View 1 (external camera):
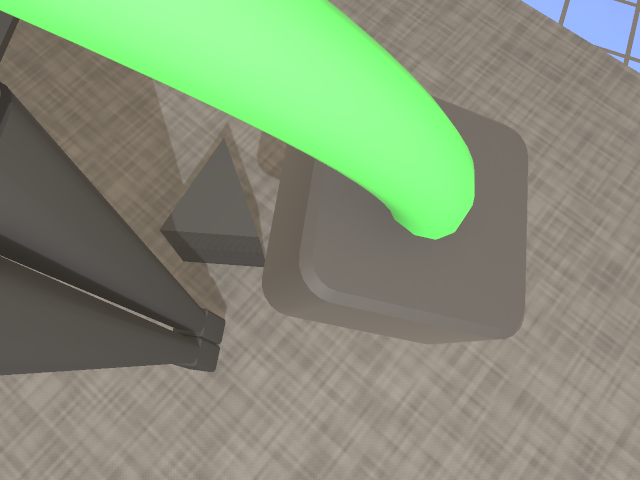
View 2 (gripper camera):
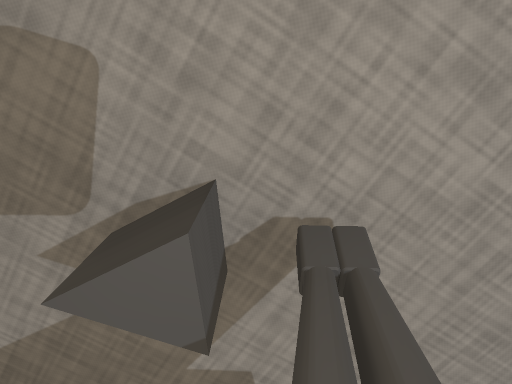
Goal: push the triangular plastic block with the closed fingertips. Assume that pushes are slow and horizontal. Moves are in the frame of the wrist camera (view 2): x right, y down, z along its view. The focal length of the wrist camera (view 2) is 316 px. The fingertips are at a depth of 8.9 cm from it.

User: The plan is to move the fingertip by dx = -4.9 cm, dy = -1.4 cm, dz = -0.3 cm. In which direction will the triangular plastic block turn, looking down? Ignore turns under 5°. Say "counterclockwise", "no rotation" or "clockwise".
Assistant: counterclockwise

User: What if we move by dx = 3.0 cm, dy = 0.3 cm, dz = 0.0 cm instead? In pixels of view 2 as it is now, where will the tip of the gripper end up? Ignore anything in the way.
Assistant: [437, 251]

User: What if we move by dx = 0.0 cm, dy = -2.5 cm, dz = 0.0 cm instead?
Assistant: [329, 151]

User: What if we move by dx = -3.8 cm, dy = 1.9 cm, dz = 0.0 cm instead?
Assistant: [195, 306]
